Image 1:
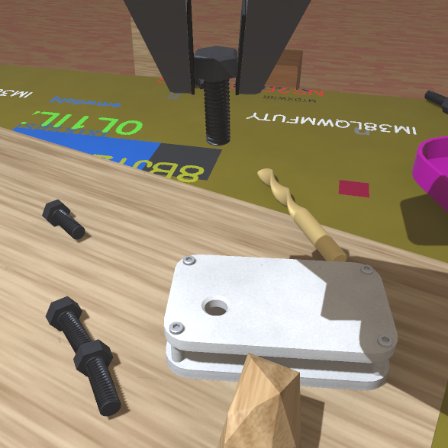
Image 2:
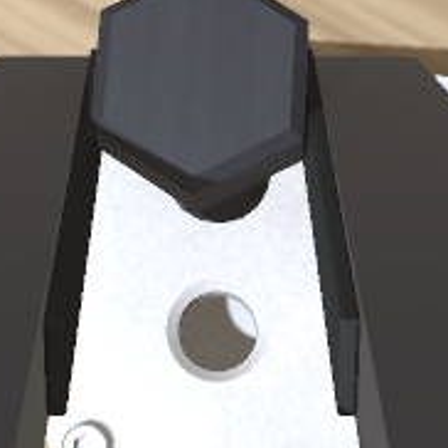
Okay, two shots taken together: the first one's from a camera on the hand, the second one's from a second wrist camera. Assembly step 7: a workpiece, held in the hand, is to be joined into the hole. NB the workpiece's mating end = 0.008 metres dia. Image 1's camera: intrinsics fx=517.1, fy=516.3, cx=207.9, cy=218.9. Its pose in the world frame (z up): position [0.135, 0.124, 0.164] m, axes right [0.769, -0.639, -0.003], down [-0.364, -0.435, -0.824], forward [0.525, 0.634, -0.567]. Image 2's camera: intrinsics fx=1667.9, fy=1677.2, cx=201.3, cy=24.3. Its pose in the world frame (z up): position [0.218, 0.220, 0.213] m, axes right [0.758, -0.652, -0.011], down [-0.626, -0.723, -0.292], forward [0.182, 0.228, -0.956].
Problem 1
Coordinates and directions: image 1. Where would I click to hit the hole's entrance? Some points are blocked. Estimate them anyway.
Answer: (216, 305)
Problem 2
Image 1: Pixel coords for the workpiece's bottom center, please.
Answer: (218, 140)
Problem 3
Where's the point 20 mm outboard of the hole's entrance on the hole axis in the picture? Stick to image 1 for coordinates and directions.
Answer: (216, 266)
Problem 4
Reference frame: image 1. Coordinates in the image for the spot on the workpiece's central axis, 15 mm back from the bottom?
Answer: (216, 96)
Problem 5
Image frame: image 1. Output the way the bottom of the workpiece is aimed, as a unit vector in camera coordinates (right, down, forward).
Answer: [0.04, 0.82, 0.57]
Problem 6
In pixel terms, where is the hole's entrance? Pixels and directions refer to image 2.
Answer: (217, 329)
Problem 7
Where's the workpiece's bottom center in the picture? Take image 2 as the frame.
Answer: (219, 172)
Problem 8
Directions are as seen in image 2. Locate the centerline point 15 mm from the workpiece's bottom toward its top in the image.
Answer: (210, 125)
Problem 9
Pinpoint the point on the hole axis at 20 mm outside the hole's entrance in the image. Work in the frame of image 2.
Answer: (217, 306)
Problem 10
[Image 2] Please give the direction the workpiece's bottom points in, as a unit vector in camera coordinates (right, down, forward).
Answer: [0.05, 0.29, 0.96]
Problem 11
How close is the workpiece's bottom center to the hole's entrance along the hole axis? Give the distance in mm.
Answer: 69.6 mm
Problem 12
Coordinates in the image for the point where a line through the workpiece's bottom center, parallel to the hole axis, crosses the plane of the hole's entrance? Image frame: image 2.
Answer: (219, 299)
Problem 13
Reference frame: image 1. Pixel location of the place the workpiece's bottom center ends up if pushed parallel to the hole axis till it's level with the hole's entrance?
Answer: (216, 299)
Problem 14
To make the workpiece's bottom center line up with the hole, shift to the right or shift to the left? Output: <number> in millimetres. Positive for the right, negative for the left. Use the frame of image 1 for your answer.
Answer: -0.2
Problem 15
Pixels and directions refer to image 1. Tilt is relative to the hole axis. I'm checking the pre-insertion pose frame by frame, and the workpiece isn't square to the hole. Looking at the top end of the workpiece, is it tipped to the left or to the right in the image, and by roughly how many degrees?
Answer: To the left, about 2°
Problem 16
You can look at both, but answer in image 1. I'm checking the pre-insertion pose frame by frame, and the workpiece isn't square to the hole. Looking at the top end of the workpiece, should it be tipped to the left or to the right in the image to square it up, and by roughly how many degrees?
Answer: To the right, about 2°
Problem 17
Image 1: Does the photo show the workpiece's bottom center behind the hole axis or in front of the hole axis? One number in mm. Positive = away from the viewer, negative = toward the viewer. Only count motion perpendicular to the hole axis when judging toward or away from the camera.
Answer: 3.5
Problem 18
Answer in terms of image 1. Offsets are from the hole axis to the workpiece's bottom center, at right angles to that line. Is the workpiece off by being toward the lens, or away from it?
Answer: Away from the lens, 3.5 mm.
